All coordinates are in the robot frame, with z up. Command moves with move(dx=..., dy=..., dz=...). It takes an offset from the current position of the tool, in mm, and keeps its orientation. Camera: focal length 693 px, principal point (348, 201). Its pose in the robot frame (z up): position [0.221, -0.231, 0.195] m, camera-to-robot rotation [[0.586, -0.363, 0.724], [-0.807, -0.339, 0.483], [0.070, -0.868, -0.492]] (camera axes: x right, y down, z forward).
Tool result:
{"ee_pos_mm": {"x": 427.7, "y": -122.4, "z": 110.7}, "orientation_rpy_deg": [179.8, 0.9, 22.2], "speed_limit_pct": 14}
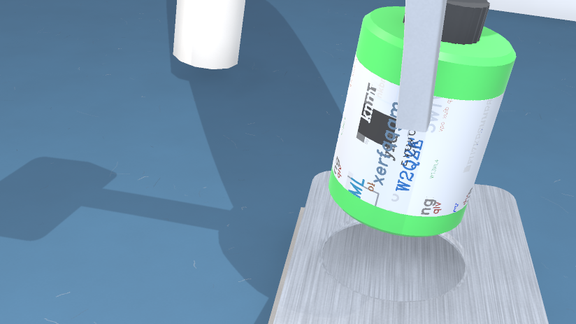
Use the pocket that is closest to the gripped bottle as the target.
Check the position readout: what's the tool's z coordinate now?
110.7 mm
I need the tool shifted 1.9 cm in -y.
move(dx=0.0, dy=-19.0, dz=0.0)
